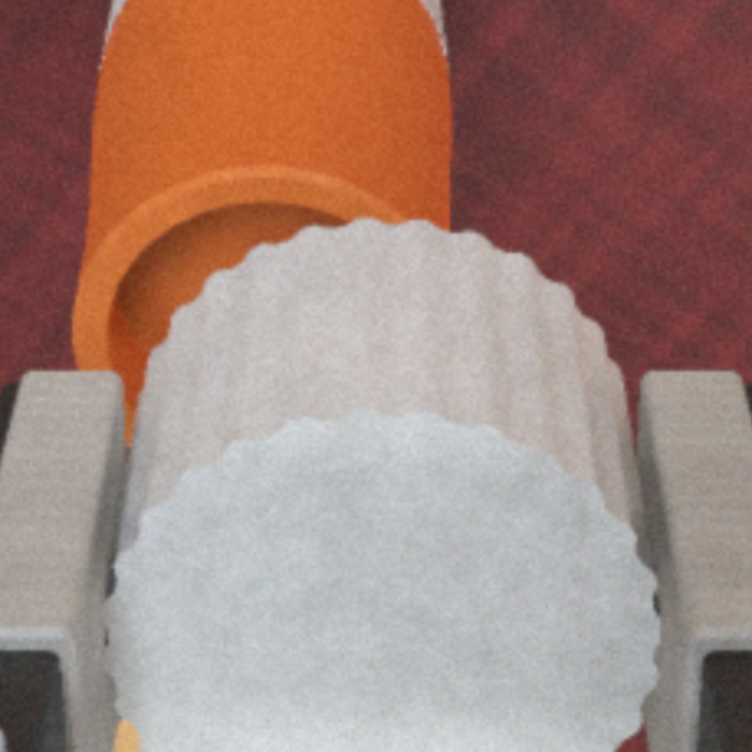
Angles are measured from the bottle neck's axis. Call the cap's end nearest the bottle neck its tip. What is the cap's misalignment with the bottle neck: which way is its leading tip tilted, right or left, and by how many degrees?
Right, 1.5 degrees
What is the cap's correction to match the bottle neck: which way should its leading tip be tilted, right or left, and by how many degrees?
Left, 1.5 degrees
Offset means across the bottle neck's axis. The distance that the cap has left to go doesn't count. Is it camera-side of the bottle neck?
Yes.
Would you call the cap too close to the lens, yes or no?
Yes
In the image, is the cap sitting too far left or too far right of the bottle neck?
Right
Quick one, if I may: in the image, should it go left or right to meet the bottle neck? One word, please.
left
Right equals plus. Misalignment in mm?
10.2 mm
